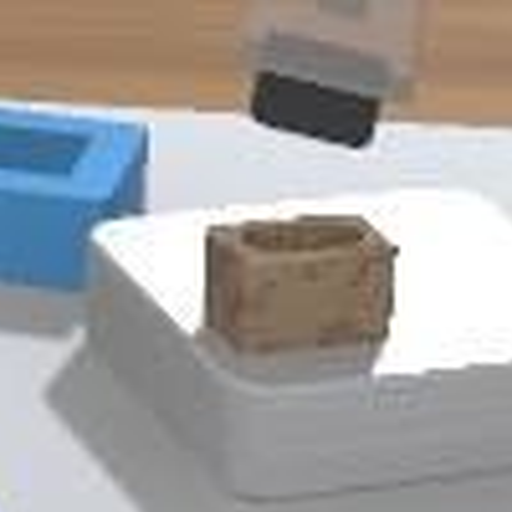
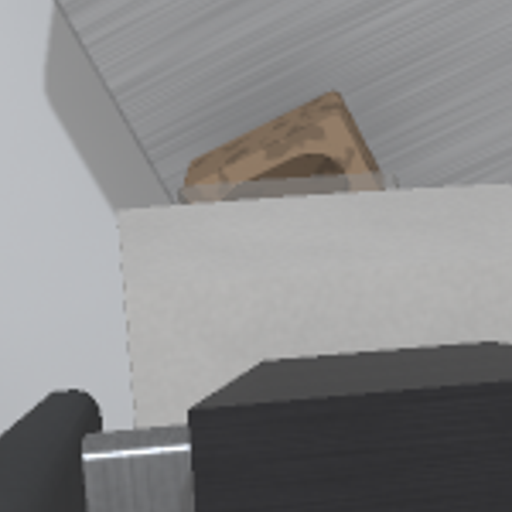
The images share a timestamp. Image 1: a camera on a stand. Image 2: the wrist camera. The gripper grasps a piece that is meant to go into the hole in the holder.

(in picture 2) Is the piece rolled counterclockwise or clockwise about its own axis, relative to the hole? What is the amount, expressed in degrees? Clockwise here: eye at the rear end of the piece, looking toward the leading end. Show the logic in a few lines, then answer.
Across its leading end, its midline runs from (213, 246) to (347, 236)
Matched to the hole, that would run from (221, 274) to (340, 208)
So it's rolled about 26° clockwise
Final answer: Clockwise, 26°
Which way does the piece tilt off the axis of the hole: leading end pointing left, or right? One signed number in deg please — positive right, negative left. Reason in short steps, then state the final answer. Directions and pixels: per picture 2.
Leading end at (280, 241)
50 mm back along its center line: (352, 360)
If it were straight, that would be at (267, 422)
The difference has a component of 79.5 px right
At about 10.53 px/mm, that's 79.5 / 10.53 = 7.5 mm
Its rear end leans asin(7.5 / 50) = 9° that way, so its leading end points left
Final answer: -9
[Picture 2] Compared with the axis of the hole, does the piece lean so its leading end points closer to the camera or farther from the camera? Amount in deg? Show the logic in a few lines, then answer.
Leading end at (280, 241)
50 mm back along its center line: (352, 360)
If it were straight, that would be at (267, 422)
The difference has a component of 63.2 px closer to the camera
At about 9.43 px/mm, that's 63.2 / 9.43 = 6.7 mm
Its rear end leans asin(6.7 / 50) = 8° that way, so its leading end points farther from the camera
Final answer: Farther, 8°
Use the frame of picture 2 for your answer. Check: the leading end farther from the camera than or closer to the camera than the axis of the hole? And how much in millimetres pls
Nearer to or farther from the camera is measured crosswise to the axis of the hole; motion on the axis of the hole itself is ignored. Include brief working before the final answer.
Picture 2: leading end at (280, 241), hole at (283, 201)
Picture 1: leading end at (309, 130), hole at (302, 237)
Let g be the gap along the axis, d the offset away from picture 2's camera, and s the offset to the right in picture 2
s ≈ 0.0 mm
In picture 2 it looks 5.1 mm out along the axis: 0.32 g + 0.95 d = 5.1
In picture 1 it looks 15.1 mm out along the axis: 0.93 g - 0.35 d - 0.04 s = 15.1
Solving: g = 16.2 mm, d = -0.1 mm
Final answer: Closer, 0.1 mm
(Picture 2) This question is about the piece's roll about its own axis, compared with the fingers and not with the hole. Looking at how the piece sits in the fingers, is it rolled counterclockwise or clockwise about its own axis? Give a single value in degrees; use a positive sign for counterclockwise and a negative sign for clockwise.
+1
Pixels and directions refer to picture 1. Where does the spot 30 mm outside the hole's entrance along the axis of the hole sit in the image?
(315, 36)
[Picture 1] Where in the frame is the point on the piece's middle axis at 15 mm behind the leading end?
(333, 27)
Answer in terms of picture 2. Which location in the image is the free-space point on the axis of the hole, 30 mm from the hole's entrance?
(277, 281)
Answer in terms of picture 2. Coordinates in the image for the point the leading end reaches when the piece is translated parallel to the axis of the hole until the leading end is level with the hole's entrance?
(284, 201)
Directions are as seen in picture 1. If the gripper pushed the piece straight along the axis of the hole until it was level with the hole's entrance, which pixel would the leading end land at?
(302, 237)
